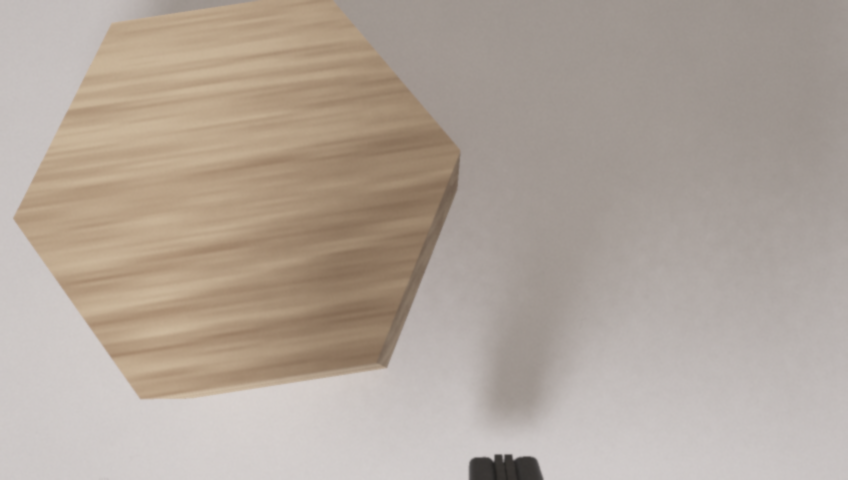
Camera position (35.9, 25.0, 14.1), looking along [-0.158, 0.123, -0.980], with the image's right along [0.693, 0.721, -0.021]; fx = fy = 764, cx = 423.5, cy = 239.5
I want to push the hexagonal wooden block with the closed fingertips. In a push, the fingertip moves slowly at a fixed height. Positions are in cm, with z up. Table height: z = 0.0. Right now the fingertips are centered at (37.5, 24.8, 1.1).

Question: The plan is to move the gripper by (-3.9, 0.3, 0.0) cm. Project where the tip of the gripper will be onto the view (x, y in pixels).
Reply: (357, 292)

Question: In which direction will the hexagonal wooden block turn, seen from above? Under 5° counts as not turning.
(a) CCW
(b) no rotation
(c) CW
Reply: b
